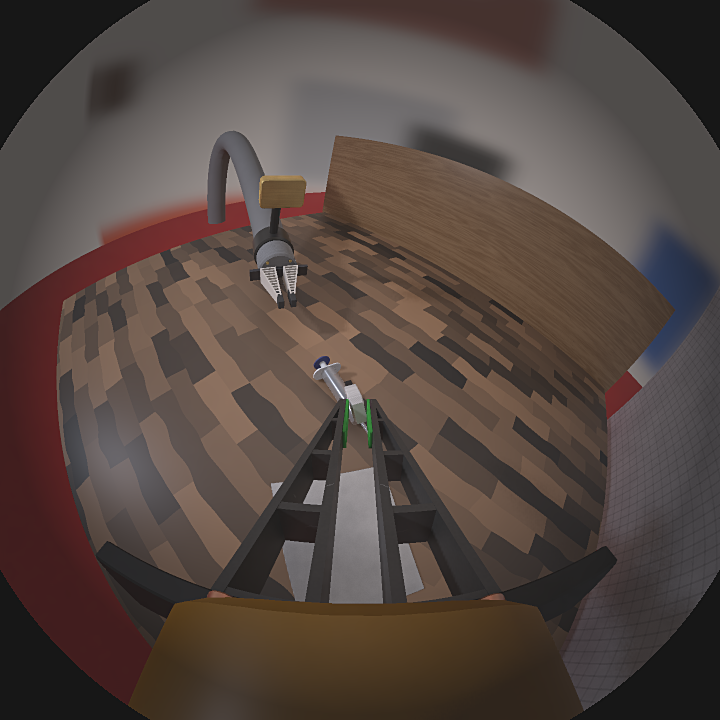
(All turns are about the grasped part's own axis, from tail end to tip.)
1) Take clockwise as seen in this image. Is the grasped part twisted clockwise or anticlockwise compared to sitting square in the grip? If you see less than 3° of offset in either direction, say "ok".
anticlockwise
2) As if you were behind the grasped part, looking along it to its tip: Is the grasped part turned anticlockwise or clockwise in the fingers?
anticlockwise
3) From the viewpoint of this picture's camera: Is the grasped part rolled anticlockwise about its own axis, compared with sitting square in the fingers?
yes
